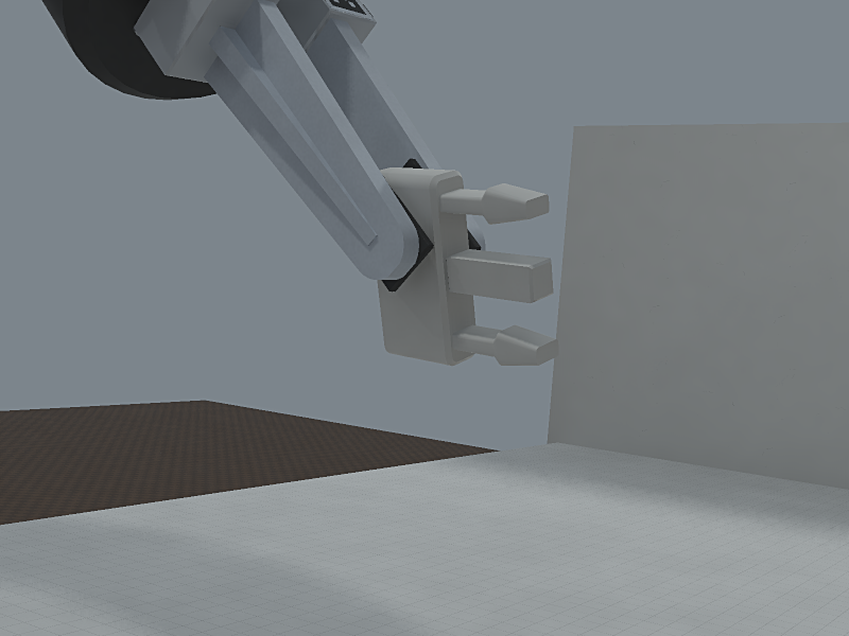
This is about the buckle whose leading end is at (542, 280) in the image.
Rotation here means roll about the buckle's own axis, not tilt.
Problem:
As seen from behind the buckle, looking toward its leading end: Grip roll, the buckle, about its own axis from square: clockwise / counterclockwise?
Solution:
Clockwise
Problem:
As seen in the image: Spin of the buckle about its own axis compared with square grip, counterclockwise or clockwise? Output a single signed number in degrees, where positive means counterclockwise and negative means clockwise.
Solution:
15
